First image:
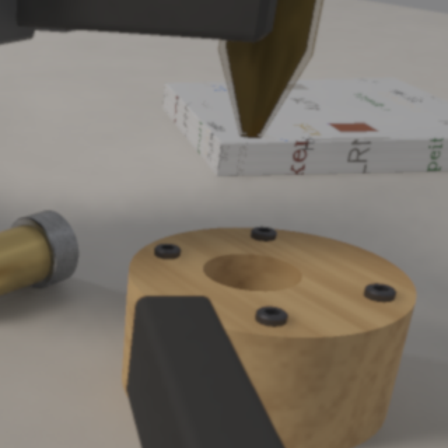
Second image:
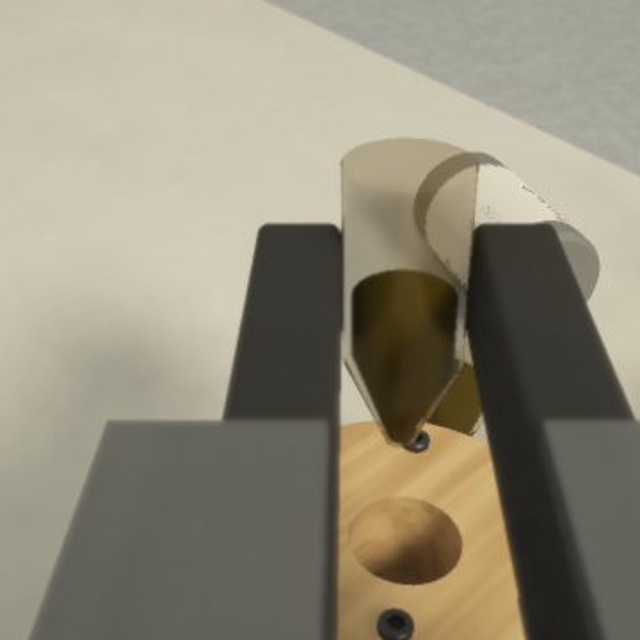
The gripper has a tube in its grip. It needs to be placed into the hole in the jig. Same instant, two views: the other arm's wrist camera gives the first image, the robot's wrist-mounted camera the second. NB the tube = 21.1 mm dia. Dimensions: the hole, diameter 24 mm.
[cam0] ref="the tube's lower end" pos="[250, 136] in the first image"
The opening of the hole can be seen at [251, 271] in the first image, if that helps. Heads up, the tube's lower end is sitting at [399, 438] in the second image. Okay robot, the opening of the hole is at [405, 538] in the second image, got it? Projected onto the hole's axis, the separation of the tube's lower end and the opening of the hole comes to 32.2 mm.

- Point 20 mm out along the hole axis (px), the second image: [415, 468]
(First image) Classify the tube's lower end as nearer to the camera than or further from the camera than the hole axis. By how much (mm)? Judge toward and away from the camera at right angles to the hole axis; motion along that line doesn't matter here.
Further, 5.3 mm
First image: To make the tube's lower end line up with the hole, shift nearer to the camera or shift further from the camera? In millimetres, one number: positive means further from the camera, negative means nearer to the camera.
-5.3
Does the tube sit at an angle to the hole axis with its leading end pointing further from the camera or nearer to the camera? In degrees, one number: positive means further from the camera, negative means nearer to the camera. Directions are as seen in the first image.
-4
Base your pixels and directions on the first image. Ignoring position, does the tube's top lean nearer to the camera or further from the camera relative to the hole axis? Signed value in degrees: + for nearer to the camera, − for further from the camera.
-4
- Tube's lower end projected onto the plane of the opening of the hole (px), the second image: [384, 557]
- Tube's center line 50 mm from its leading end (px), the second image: [408, 190]
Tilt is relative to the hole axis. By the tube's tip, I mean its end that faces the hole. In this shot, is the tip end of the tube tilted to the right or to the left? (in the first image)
It's tilted to the left.
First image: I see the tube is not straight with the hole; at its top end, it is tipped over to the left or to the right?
It is tipped to the right.
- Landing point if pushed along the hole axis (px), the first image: [233, 262]
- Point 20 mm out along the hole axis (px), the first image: [263, 194]
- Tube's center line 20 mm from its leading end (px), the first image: [265, 47]
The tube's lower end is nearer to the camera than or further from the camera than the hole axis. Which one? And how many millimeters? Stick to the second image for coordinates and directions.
Nearer, 5.9 mm
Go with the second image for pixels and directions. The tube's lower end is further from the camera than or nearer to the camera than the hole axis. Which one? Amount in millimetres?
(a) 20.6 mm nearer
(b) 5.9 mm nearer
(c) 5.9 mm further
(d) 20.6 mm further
b
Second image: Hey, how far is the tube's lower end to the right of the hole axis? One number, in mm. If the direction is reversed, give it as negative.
-3.8
